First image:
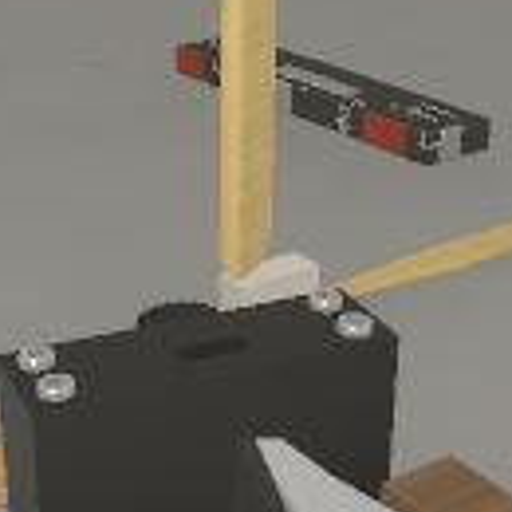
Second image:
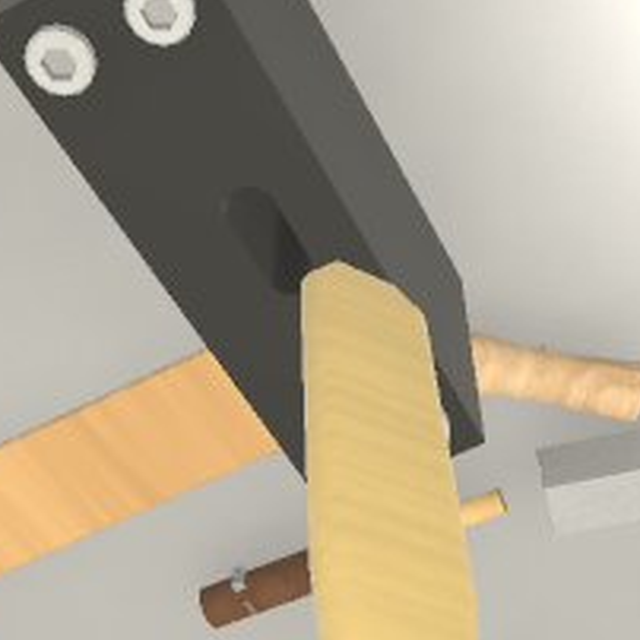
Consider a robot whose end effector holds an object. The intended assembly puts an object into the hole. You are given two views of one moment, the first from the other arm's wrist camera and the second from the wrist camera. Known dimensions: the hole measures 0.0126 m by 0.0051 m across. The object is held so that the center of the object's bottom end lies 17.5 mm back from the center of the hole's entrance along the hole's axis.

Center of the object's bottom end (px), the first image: [244, 270]
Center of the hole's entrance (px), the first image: [212, 348]
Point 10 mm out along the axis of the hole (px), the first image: [212, 291]
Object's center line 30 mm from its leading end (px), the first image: [248, 75]
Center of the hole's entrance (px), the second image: [270, 242]
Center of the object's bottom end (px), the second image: [361, 284]
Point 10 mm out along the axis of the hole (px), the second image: [266, 294]
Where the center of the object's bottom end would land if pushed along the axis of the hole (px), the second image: [358, 192]
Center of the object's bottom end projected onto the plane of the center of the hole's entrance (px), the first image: [244, 375]
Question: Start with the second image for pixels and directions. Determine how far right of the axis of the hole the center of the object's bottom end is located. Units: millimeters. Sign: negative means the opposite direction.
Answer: +8
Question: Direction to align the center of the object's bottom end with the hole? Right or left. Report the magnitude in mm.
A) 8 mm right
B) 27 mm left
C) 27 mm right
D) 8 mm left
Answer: D
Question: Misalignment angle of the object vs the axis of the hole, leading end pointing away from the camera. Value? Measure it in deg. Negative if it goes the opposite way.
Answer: +2
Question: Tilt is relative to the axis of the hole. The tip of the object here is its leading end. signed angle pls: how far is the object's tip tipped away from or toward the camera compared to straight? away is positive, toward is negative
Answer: +2°
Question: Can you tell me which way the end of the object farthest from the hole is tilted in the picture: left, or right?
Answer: Right
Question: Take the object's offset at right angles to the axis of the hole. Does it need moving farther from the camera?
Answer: Yes.
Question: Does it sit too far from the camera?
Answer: No.
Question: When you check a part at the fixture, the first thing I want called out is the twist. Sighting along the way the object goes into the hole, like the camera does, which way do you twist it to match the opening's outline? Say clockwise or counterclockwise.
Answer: clockwise
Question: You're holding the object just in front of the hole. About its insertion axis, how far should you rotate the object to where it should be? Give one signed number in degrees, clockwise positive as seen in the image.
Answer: +35°
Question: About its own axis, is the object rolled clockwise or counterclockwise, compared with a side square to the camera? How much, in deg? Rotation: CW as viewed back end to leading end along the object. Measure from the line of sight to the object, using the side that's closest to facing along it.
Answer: Clockwise, 32 degrees
